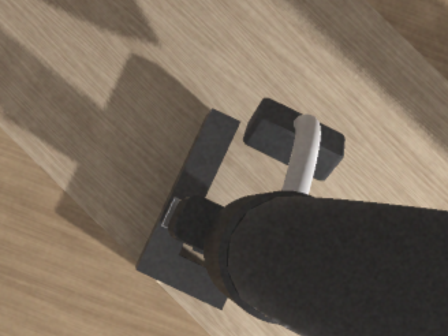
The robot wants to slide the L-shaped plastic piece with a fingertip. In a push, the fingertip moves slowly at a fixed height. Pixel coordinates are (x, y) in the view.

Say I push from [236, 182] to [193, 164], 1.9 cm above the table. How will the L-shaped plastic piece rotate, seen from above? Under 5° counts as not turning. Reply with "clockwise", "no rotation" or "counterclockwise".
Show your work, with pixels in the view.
In the view, it goes mostly left.
The center of mass is at [189, 218].
The push's line passes above the center of mass.
Pushing left, above the center of mass, turns it counterclockwise.
Answer: counterclockwise
